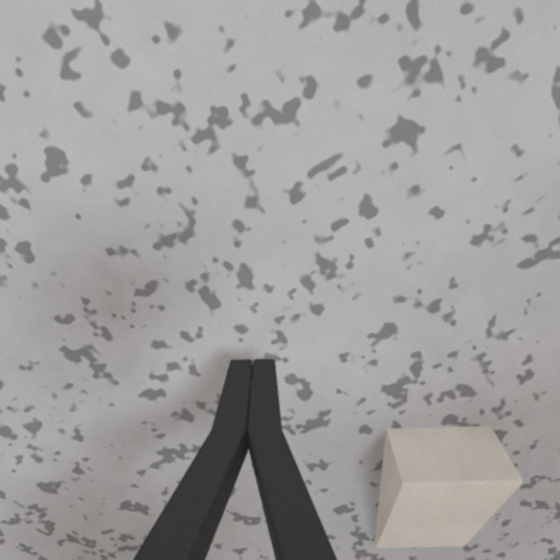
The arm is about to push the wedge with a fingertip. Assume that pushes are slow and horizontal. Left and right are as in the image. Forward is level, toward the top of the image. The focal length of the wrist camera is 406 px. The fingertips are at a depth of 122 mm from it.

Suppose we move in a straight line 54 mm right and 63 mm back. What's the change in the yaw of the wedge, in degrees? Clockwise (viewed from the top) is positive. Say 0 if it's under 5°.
0

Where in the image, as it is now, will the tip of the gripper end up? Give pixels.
(404, 508)

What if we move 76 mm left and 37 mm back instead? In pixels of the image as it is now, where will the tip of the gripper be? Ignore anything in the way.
(34, 458)

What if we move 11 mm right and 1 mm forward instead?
(288, 370)

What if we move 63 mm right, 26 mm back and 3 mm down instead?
(445, 426)
